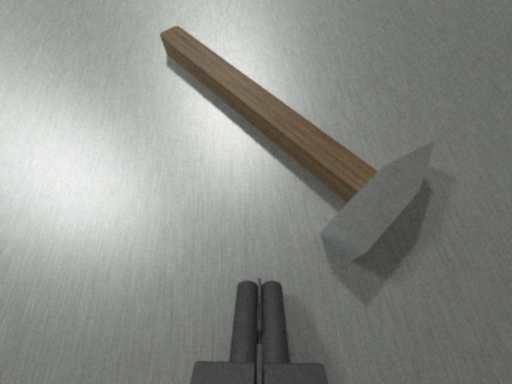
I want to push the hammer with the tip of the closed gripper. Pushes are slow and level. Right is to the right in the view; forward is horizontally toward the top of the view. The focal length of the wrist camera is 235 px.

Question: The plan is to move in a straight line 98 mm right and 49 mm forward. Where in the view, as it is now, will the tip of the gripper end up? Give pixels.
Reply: (420, 197)

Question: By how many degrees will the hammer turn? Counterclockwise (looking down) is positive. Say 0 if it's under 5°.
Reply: 48

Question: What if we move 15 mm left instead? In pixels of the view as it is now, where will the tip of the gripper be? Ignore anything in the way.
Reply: (230, 284)
